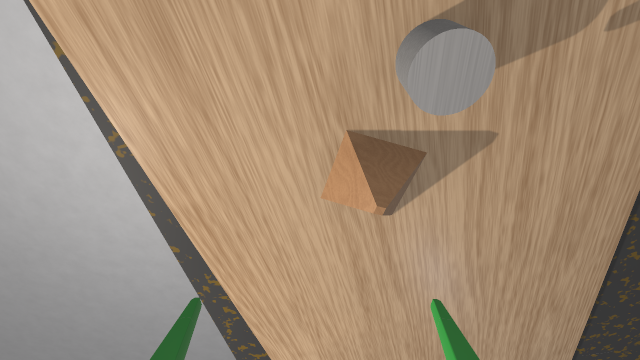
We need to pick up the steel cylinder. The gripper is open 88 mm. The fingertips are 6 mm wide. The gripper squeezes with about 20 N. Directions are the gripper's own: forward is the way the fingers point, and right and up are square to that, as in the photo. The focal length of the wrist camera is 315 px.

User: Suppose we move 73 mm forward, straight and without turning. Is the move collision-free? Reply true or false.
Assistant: false
